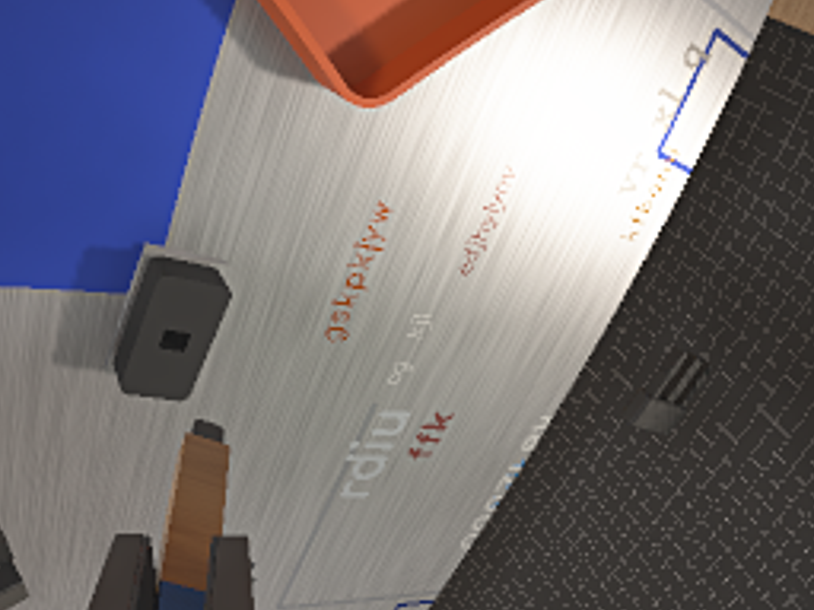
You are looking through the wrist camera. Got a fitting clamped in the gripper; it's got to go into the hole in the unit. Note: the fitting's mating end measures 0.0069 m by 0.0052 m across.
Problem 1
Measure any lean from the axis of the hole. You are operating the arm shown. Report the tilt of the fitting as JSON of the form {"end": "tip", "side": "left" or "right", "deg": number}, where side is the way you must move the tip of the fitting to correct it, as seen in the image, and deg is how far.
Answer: {"end": "tip", "side": "left", "deg": 17}
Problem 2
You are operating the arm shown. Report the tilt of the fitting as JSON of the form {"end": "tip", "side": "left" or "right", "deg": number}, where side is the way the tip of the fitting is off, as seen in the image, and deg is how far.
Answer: {"end": "tip", "side": "right", "deg": 17}
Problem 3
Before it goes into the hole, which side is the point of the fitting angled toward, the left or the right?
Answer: It's angled toward the right.
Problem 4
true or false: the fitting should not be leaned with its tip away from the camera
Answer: true
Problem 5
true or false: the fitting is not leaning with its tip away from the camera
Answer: false
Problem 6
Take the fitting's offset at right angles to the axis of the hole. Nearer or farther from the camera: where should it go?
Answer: farther
